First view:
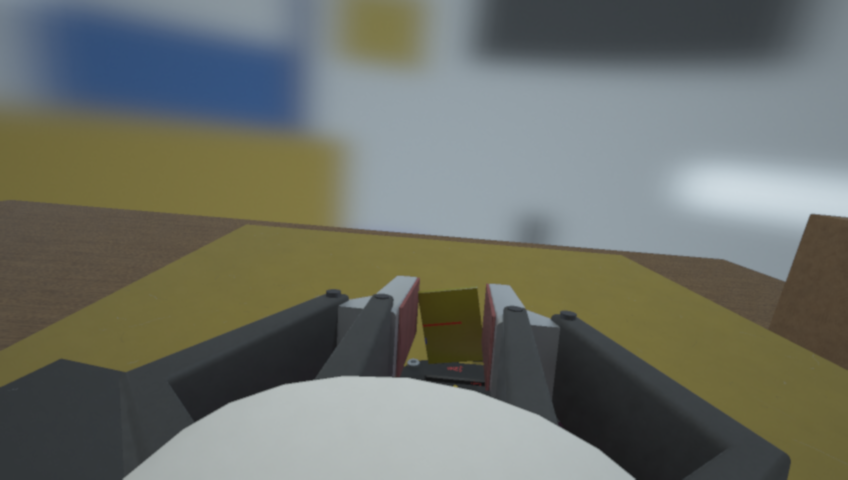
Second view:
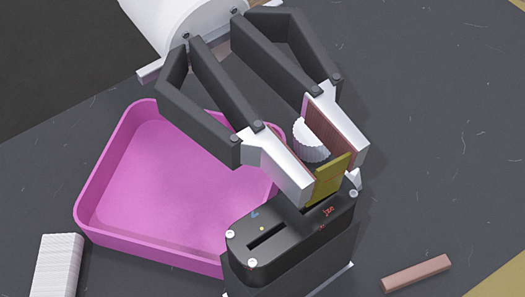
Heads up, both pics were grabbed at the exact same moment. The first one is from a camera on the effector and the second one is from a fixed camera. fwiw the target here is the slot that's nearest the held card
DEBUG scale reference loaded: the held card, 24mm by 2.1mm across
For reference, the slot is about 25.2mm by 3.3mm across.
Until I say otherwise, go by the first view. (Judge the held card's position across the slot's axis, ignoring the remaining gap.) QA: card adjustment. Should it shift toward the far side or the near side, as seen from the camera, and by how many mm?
Near side, 3 mm

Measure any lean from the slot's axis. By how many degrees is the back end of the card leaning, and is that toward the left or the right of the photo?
10°, toward the left.

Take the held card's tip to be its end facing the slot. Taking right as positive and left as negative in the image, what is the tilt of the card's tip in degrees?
10°

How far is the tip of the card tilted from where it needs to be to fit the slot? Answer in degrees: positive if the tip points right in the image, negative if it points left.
+10°
